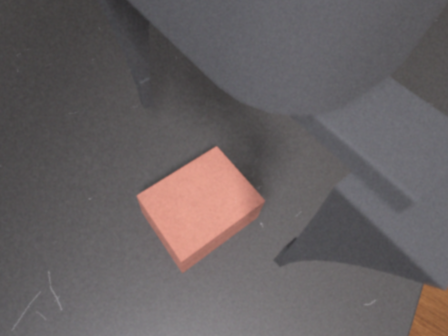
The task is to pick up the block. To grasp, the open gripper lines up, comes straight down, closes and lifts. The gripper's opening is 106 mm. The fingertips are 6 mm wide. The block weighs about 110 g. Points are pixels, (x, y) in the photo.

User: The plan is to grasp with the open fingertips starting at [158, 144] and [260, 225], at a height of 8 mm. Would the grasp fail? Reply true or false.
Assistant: false
